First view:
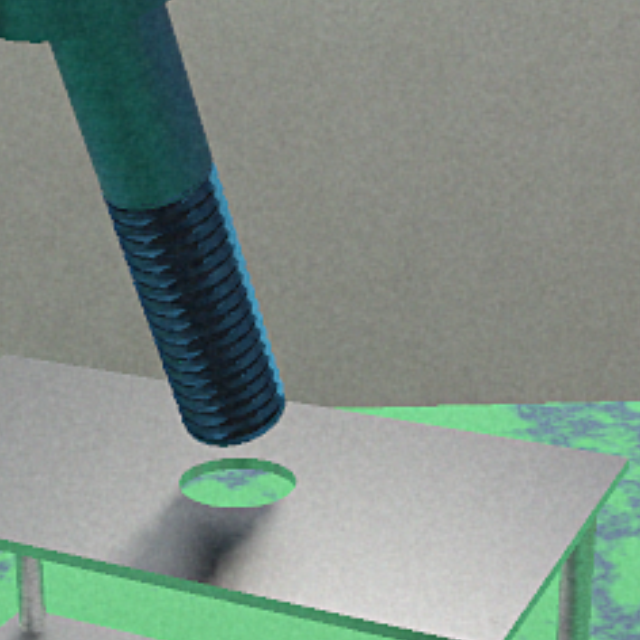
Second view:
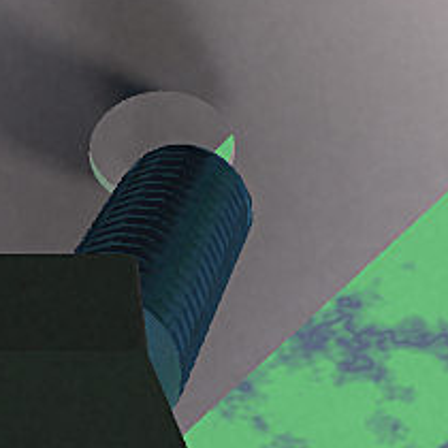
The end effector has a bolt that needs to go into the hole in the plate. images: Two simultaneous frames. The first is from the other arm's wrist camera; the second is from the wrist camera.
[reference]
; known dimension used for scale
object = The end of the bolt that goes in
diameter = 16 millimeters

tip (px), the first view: (235, 413)
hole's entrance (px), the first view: (237, 481)
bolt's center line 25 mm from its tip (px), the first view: (192, 281)
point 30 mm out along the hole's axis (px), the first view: (233, 291)
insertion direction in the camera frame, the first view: [0.04, 0.93, 0.38]
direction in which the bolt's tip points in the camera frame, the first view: [0.28, 0.75, 0.61]
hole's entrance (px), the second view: (161, 151)
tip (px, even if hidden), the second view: (185, 205)
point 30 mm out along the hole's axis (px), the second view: (173, 318)
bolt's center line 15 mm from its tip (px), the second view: (159, 254)
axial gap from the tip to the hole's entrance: 10.1 mm
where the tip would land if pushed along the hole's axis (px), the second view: (181, 153)
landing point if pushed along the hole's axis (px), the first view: (237, 475)
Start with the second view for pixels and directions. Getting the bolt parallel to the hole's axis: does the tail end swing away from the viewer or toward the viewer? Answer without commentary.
away
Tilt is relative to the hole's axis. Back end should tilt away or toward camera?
away
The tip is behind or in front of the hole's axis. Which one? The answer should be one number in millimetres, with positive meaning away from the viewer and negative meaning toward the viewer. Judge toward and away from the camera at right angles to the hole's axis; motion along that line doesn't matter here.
0.6
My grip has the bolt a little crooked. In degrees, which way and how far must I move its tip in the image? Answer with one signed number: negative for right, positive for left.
13°
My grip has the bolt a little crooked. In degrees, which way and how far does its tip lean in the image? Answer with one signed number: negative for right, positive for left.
-13°
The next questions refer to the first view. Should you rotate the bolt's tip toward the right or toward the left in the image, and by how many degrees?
Toward the left, 13°
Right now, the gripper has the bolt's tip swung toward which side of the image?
Right
